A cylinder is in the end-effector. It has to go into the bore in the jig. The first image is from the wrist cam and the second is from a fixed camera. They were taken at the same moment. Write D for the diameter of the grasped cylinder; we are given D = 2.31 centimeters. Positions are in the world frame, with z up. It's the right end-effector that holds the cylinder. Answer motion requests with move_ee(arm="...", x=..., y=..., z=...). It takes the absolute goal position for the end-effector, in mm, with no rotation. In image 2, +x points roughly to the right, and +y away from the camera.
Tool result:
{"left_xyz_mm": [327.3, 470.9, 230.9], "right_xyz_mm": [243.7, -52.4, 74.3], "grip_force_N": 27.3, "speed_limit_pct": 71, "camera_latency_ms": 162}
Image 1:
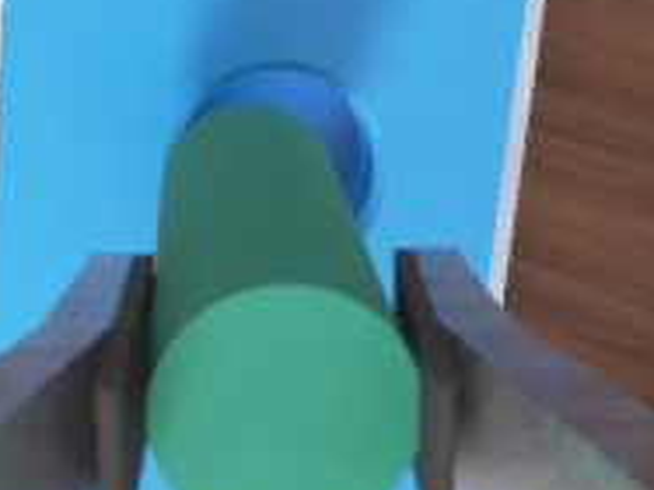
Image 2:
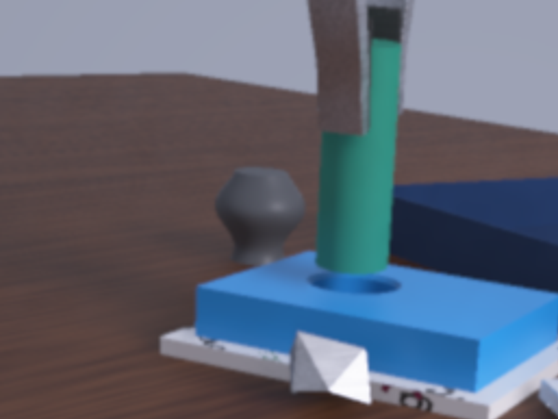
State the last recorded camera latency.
162 ms

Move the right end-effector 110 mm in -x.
move_ee(arm="right", x=133.7, y=-52.4, z=74.3)
